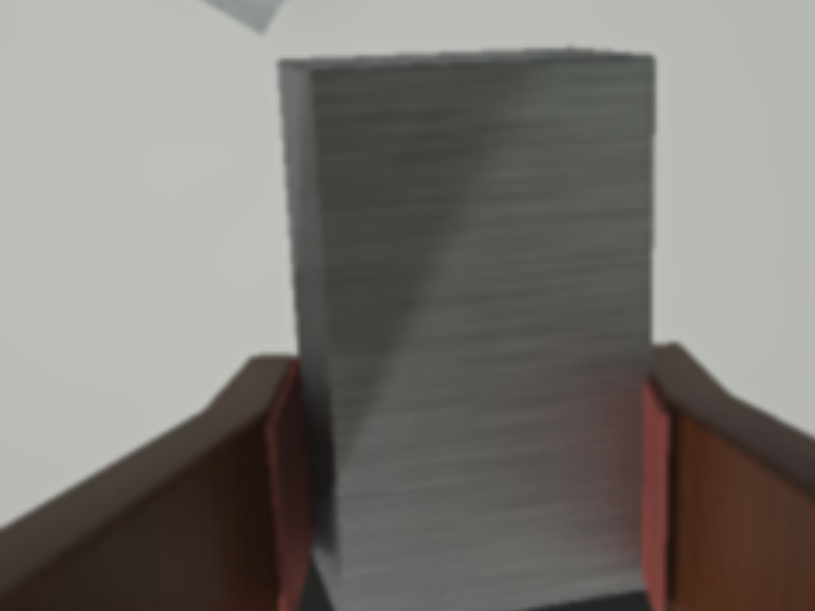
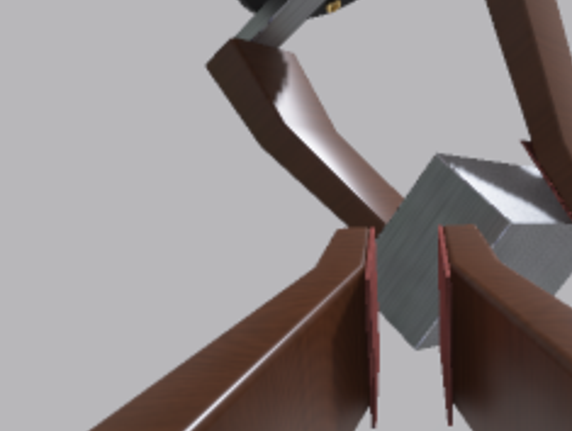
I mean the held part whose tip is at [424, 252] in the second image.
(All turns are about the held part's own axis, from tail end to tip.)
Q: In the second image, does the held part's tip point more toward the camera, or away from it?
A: toward

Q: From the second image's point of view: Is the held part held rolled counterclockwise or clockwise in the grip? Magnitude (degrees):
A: counterclockwise, 15.9°

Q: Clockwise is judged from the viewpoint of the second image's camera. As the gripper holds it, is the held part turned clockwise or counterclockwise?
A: counterclockwise
